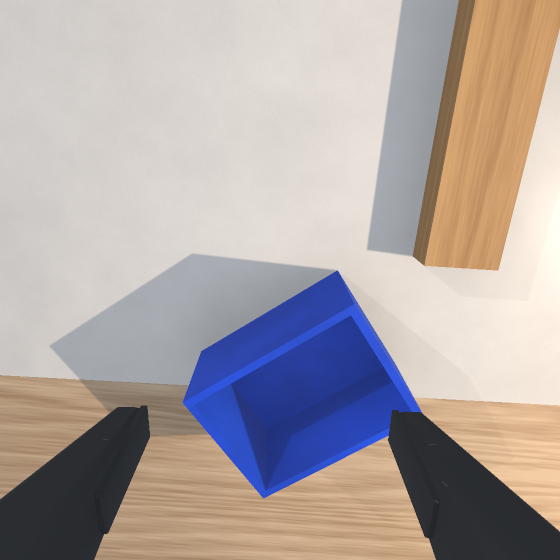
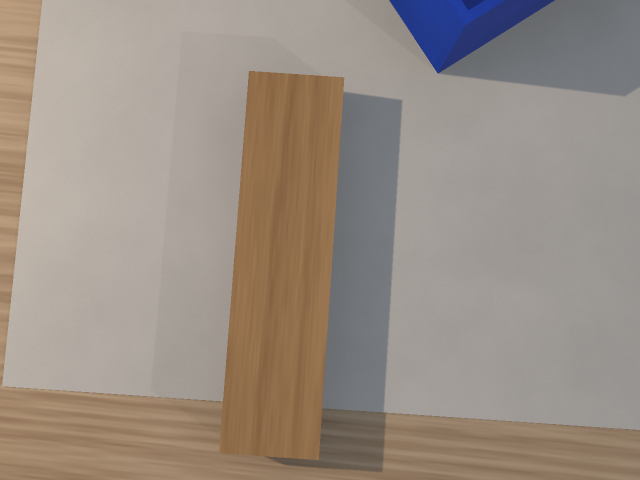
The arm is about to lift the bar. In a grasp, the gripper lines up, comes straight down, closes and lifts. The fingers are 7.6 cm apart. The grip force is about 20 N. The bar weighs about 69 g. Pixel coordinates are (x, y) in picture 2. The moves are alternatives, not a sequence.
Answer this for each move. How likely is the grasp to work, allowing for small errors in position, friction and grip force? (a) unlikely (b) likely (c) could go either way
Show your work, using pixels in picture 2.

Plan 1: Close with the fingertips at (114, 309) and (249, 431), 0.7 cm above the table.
Way in: a finger hits the bar at (237, 450).
Answer: a

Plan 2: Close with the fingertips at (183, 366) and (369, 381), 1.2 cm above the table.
Way in: clear.
The fingers overlap it by 0.7 cm from their tips.
Width at the pads: 3.8 cm
Once gripped, the pads press on it head-on.
Weight: about 69 g
Center of mass: (284, 261), 4.6 cm horizontally from the middle of where it's gripped
The pads can hold that.
Answer: b

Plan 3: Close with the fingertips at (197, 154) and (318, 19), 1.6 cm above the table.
Way in: clear.
The fingers overlap it by 0.3 cm from their tips.
They meet a corner or a slope.
That's too steep for friction to hold.
Answer: a

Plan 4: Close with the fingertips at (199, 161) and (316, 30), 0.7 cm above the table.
Way in: clear.
The fingers overlap it by 1.2 cm from their tips.
They meet a corner or a slope.
That's too steep for friction to hold.
Answer: a

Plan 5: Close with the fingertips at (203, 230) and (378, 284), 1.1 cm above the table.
Way in: clear.
The fingers overlap it by 0.8 cm from their tips.
Width at the pads: 4.2 cm
Once gripped, the pads press on it about 10° from head-on.
Weight: about 69 g
Center of mass: (284, 261), 0.3 cm horizontally from the middle of where it's gripped
The pads can hold that.
Answer: b
